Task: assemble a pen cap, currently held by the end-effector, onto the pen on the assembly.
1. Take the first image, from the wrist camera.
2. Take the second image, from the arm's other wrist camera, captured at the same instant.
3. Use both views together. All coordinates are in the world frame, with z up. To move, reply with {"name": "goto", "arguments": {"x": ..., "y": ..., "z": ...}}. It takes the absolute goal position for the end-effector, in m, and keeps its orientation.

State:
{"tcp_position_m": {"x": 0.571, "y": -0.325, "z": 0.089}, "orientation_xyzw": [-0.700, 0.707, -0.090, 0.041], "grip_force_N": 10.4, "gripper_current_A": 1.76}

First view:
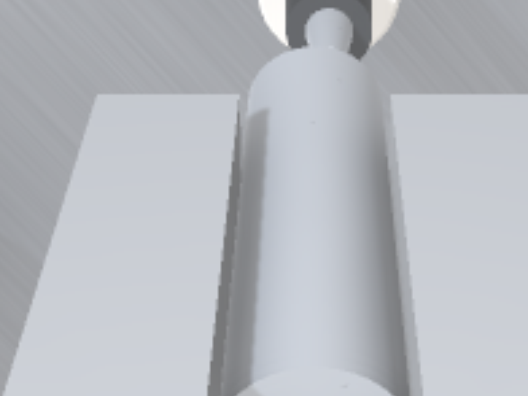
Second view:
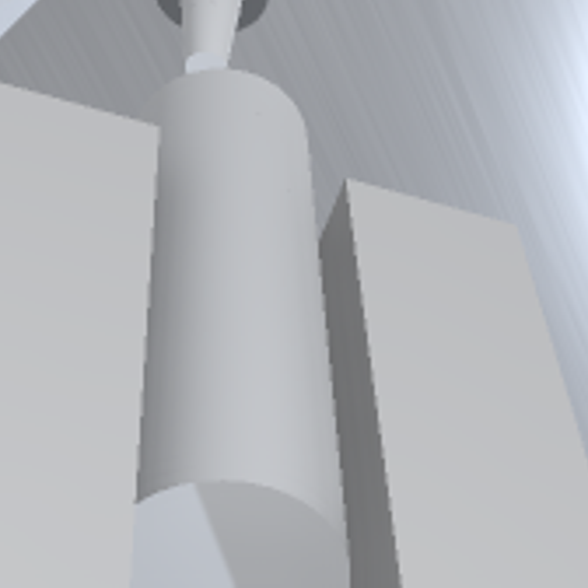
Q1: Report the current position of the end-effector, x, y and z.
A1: {"x": 0.571, "y": -0.325, "z": 0.089}
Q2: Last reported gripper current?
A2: 1.76 A
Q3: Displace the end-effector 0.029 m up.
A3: {"name": "goto", "arguments": {"x": 0.571, "y": -0.325, "z": 0.118}}
